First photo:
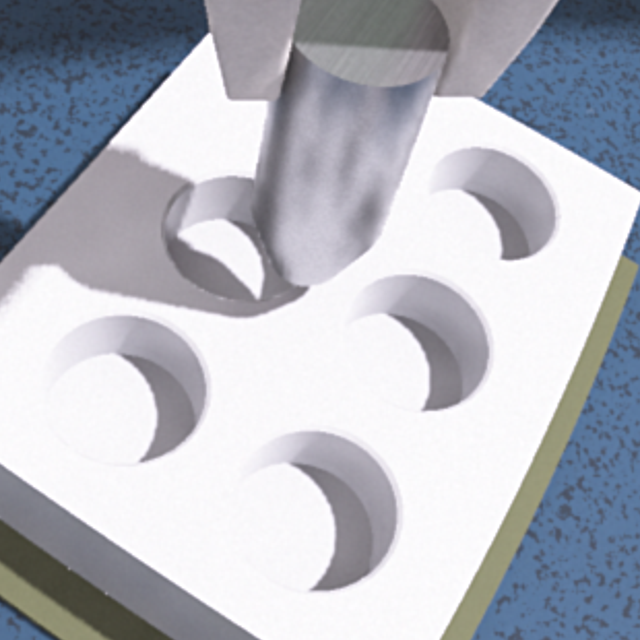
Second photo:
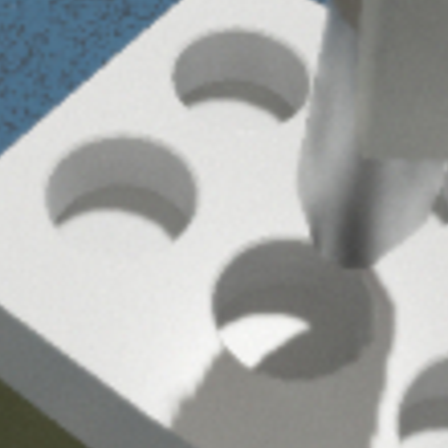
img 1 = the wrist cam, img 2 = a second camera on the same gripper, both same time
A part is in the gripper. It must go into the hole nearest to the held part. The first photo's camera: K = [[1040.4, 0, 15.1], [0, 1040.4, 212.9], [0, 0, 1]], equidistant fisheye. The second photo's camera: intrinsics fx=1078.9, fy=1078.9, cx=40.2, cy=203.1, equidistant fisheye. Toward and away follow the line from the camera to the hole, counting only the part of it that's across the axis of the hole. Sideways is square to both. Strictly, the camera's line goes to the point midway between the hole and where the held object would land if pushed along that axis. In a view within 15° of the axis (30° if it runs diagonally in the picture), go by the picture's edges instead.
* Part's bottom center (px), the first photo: (305, 252)
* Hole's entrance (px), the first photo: (240, 233)
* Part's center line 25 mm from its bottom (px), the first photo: (332, 156)
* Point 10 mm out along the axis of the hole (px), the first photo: (249, 198)
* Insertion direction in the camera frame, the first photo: [0.03, 0.58, 0.81]
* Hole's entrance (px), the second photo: (293, 304)
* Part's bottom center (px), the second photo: (350, 234)
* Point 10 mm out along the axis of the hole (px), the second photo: (302, 268)
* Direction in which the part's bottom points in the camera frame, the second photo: [0.07, 0.58, 0.81]
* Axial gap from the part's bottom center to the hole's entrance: 7 mm
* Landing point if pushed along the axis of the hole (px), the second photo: (343, 260)
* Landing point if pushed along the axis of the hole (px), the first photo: (296, 275)

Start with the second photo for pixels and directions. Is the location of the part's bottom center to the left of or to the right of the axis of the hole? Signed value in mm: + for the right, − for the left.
6

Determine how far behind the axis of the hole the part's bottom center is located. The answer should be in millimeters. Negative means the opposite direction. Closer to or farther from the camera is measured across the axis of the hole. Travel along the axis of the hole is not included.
11

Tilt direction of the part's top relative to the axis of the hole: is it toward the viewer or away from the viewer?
Toward

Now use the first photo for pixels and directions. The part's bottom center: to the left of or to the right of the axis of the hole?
Right
